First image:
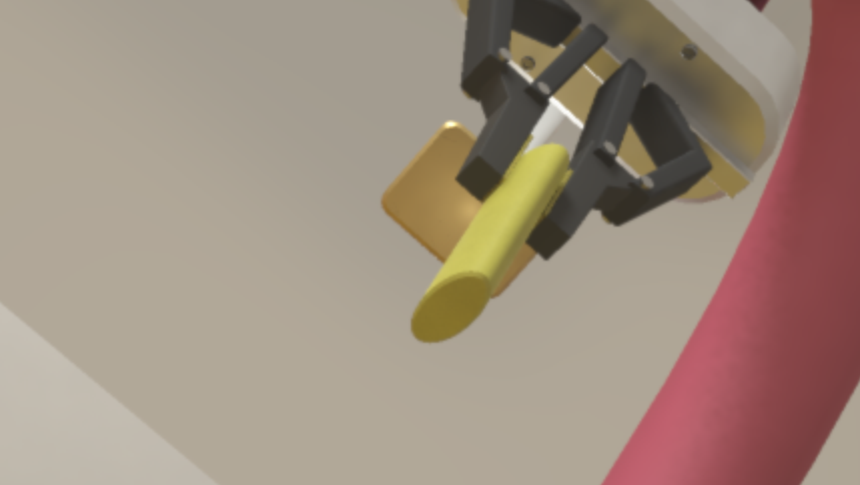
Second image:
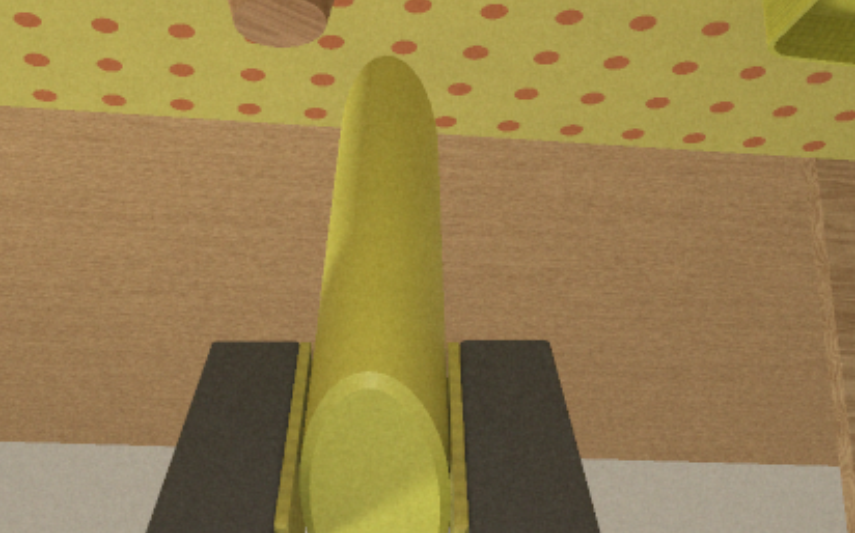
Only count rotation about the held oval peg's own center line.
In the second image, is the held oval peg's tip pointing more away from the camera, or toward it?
Away
